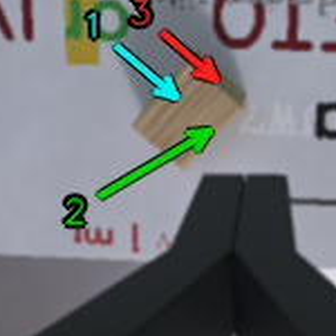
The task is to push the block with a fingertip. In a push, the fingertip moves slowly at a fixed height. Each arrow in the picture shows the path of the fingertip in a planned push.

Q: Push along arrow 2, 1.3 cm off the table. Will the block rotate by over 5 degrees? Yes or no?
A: Yes

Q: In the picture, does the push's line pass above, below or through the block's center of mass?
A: Below it

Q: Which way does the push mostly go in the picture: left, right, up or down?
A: right
